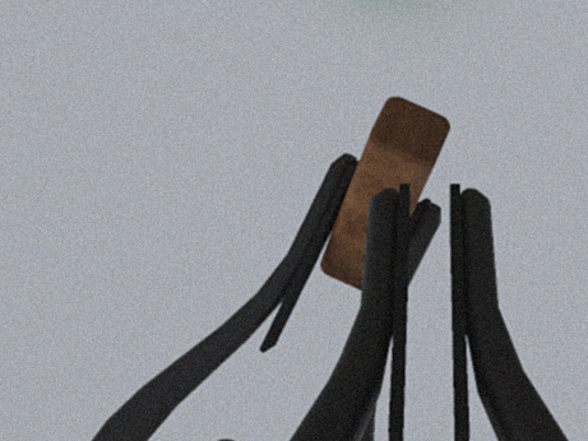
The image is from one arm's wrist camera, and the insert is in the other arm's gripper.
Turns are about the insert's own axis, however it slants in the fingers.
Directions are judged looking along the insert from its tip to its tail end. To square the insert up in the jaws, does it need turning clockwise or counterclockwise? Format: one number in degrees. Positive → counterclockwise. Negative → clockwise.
-12
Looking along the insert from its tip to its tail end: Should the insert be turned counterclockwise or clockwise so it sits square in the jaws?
clockwise
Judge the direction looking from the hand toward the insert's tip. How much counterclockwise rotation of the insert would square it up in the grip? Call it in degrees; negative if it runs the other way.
12
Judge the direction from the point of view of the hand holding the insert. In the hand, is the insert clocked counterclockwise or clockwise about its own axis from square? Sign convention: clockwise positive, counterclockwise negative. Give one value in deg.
12
